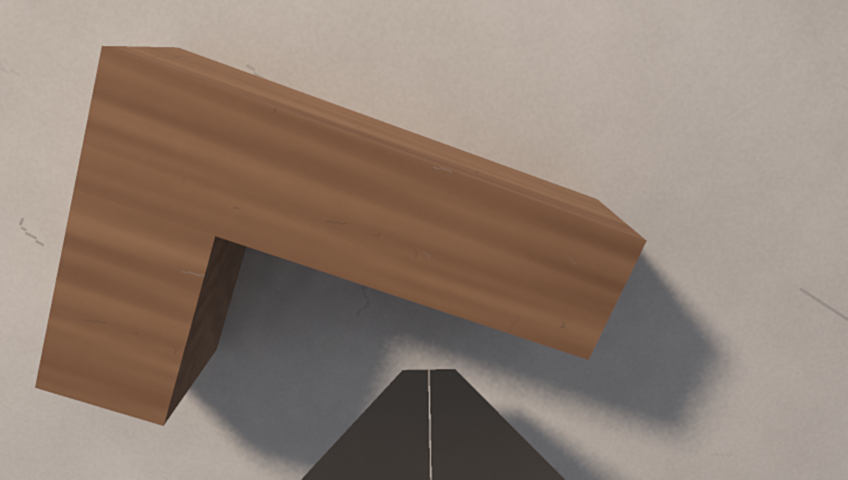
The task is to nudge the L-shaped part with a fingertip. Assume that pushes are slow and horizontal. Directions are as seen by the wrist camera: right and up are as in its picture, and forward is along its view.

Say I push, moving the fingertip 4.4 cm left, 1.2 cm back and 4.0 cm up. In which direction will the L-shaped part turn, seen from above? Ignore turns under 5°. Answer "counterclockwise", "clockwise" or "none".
clockwise

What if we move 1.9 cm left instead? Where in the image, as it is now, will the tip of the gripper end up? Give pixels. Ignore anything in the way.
(326, 393)
